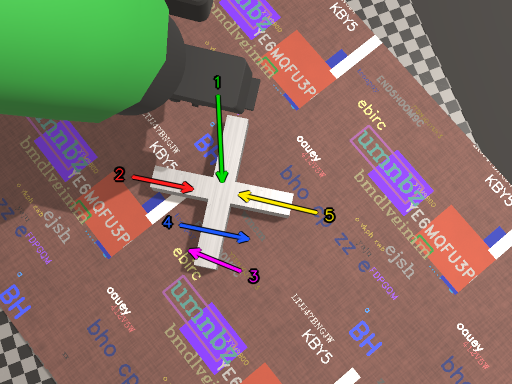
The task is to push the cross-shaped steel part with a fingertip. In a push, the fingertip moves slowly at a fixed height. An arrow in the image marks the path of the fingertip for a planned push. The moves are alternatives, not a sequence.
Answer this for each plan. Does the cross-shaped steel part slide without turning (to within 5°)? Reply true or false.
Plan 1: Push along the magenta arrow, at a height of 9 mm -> false
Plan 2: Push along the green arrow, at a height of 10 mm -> false
